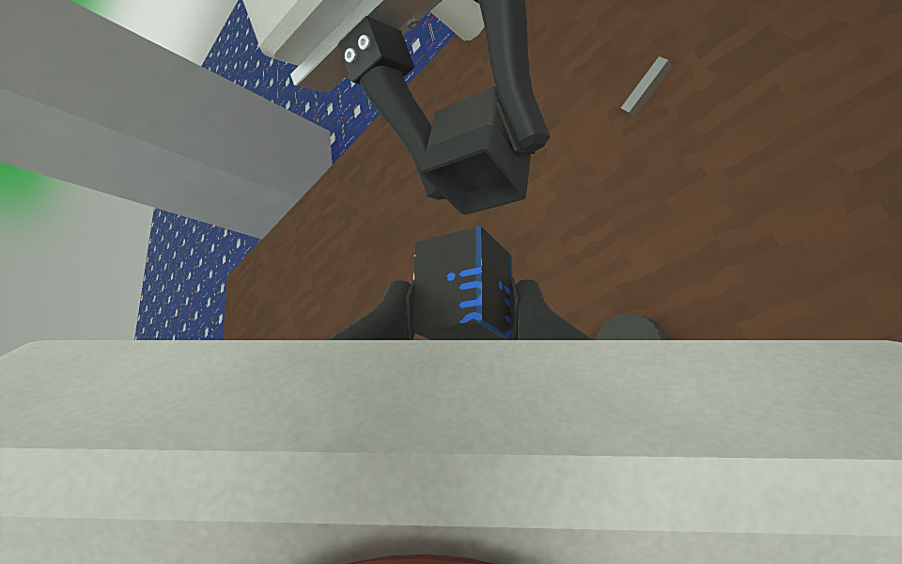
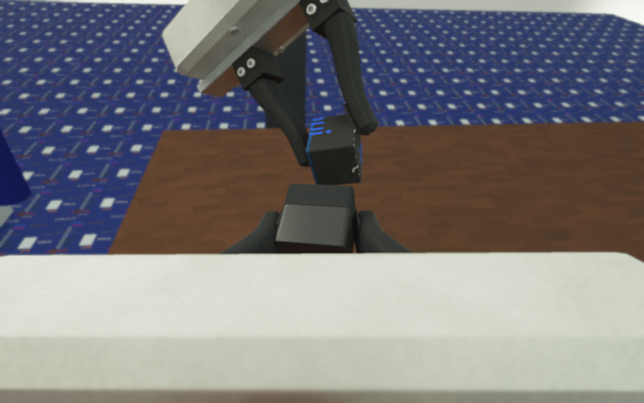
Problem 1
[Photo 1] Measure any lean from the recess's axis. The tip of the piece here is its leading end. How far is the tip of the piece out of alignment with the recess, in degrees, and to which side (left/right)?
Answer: 9 degrees, left
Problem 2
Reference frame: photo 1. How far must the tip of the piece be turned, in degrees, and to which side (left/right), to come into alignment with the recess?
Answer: 9 degrees, right
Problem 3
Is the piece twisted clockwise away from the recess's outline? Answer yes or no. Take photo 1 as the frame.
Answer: Yes
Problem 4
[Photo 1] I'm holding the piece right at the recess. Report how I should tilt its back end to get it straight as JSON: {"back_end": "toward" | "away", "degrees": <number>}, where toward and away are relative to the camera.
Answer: {"back_end": "toward", "degrees": 4}
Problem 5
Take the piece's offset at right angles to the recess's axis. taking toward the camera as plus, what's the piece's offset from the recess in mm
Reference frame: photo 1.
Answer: -2 mm
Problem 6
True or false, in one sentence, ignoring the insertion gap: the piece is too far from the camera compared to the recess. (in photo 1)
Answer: True, it is too far from the camera.
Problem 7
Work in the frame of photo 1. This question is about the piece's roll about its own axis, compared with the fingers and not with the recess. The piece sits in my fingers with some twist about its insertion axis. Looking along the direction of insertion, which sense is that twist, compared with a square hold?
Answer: Counterclockwise
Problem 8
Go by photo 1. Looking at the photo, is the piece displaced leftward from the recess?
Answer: No
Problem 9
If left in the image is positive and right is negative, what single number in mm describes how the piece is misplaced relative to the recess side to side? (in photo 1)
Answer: -1 mm
